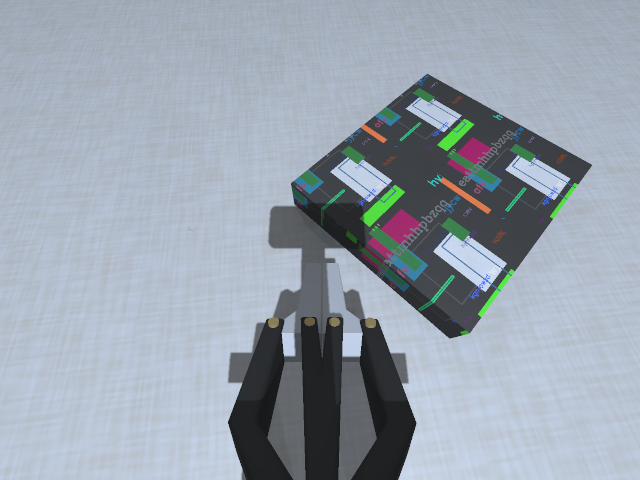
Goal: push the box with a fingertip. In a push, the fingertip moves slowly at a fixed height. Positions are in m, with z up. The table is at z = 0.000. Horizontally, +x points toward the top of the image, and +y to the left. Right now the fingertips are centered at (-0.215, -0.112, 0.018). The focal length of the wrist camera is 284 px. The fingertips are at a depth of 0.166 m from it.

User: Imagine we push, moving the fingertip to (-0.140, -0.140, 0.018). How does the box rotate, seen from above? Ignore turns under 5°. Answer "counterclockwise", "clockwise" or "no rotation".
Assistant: clockwise
